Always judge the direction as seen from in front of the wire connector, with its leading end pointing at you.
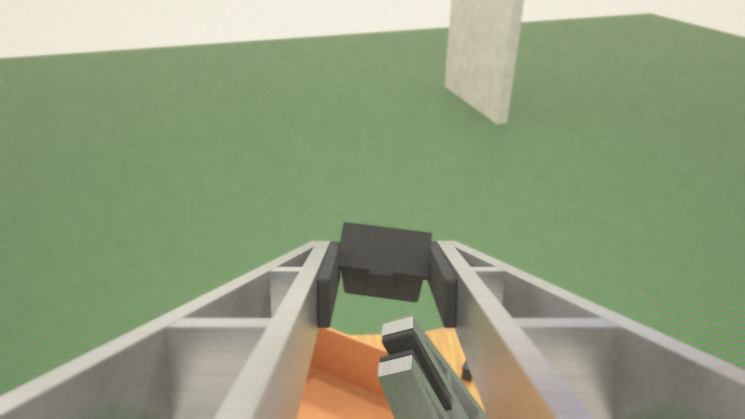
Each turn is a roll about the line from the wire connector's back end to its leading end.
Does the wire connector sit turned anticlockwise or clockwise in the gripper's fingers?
anticlockwise
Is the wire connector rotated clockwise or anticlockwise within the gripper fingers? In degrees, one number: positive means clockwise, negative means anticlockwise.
-8
